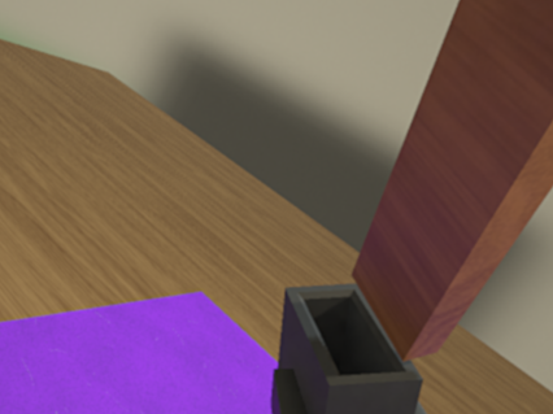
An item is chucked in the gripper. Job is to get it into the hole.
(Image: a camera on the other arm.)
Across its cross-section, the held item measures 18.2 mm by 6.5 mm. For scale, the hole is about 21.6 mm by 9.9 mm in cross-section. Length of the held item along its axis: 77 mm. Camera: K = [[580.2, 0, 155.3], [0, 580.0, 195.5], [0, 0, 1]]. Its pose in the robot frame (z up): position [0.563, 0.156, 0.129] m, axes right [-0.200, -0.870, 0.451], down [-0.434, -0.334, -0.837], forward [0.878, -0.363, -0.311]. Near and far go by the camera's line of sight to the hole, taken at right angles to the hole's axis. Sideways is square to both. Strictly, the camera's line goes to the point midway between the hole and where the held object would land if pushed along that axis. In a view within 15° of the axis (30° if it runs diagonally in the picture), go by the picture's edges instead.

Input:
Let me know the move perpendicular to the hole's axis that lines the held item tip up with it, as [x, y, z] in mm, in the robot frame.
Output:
[3.3, 5.4, -2.9]
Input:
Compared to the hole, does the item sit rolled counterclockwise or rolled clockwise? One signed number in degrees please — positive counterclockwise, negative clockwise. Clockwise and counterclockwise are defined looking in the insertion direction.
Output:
+10
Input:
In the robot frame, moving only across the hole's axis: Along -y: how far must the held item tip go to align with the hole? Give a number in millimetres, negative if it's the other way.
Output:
-5.4
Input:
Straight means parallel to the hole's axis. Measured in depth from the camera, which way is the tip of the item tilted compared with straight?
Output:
Away from the camera
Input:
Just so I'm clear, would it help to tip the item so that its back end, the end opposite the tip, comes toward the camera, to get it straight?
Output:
No
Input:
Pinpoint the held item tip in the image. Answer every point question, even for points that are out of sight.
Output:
[391, 313]
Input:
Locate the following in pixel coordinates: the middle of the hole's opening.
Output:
[346, 328]
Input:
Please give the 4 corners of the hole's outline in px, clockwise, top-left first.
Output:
[303, 295], [351, 292], [398, 367], [340, 371]
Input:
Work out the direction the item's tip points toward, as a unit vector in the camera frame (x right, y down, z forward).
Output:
[0.02, 0.68, 0.73]
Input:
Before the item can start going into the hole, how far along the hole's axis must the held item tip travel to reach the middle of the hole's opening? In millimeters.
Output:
5.0 mm
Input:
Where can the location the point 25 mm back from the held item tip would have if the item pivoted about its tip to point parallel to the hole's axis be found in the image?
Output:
[416, 186]
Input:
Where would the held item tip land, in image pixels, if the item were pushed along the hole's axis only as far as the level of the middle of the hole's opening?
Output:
[386, 334]
